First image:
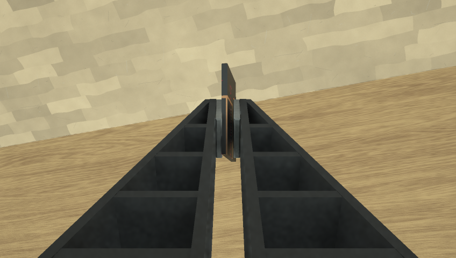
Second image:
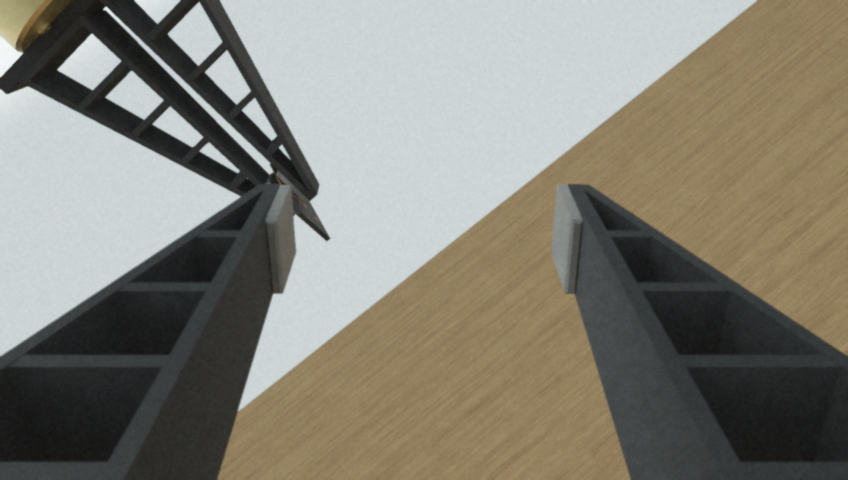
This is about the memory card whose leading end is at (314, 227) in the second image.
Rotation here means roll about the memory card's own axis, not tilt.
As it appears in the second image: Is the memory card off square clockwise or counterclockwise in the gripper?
Clockwise
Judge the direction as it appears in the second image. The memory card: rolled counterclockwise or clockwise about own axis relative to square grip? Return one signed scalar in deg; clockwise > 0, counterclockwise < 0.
+8
